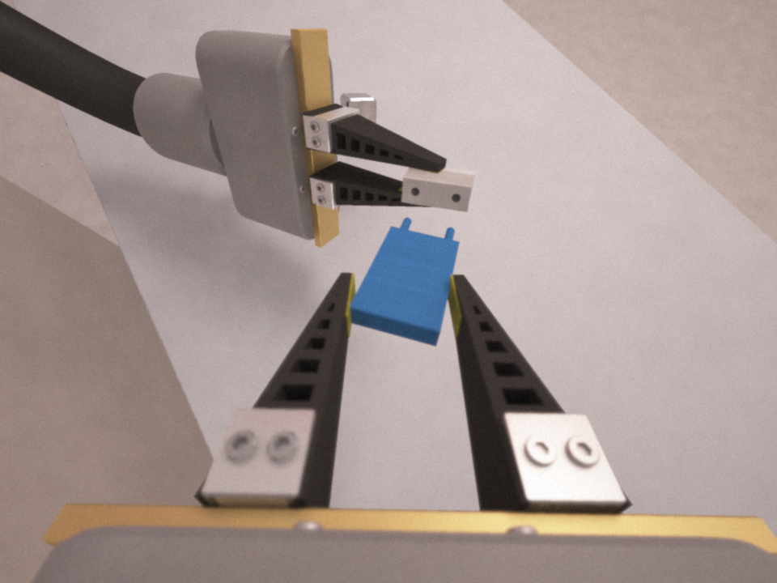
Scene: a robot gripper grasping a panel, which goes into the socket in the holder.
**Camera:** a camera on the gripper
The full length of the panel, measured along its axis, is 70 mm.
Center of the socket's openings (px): (435, 195)
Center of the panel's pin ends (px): (429, 225)
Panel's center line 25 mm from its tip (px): (418, 254)
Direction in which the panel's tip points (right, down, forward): [0.27, -0.64, 0.72]
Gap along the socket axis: 20 mm
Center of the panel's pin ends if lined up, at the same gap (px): (429, 211)
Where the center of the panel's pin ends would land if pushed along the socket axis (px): (435, 208)
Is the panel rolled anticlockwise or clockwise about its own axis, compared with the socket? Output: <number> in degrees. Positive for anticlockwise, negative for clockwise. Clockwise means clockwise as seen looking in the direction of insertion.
-3
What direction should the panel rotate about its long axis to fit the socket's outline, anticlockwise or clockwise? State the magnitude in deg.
3 deg anticlockwise
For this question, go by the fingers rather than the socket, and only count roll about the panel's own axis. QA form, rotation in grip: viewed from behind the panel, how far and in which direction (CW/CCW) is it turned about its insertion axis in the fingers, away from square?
5° CW
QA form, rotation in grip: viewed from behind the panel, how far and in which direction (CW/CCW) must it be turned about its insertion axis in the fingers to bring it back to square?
5° CCW
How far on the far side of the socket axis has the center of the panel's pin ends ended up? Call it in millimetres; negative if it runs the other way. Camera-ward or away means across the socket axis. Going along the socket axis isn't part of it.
7
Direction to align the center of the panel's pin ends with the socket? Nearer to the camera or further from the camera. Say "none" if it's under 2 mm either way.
Nearer
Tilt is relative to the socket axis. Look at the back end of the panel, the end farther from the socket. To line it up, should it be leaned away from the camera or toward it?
Toward it
